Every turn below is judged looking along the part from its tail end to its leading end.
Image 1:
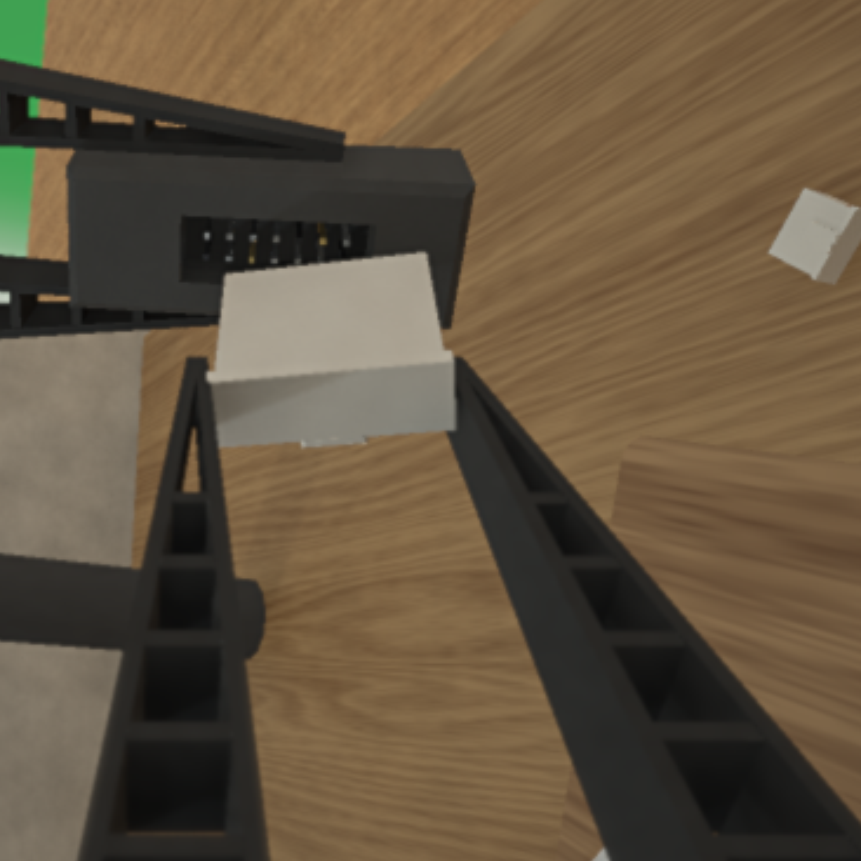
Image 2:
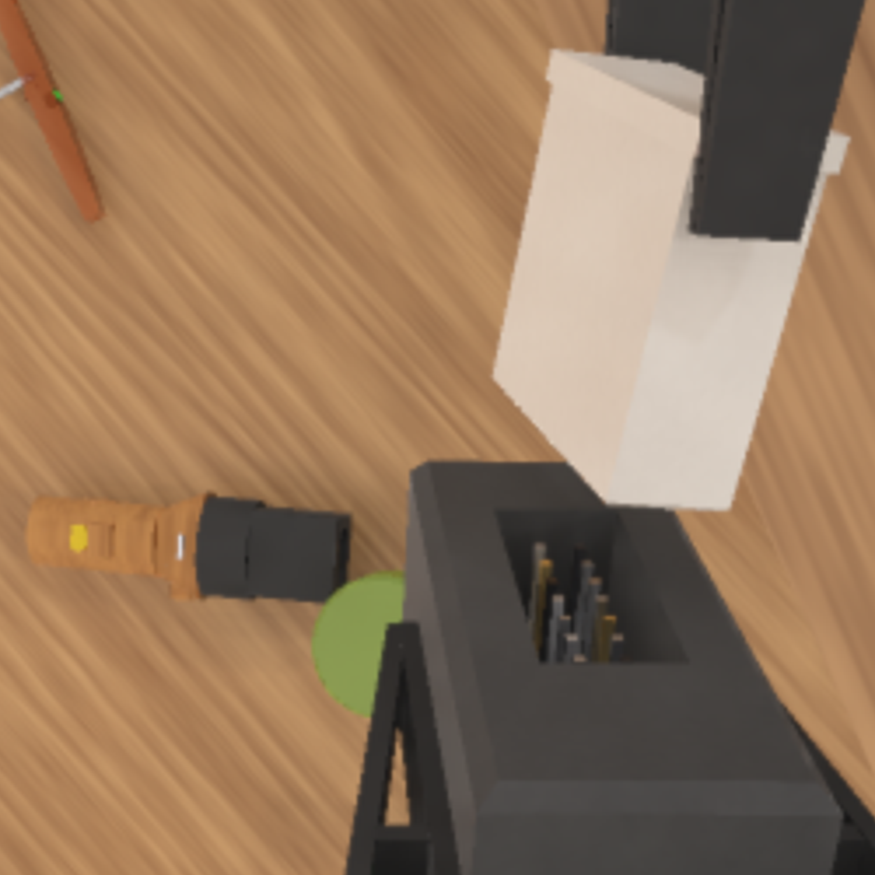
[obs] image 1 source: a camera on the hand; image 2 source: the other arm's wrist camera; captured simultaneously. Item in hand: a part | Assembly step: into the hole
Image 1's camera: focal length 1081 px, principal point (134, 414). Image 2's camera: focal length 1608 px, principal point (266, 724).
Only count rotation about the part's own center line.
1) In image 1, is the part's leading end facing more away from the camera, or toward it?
away

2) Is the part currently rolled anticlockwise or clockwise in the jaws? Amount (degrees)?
anticlockwise, 11 degrees
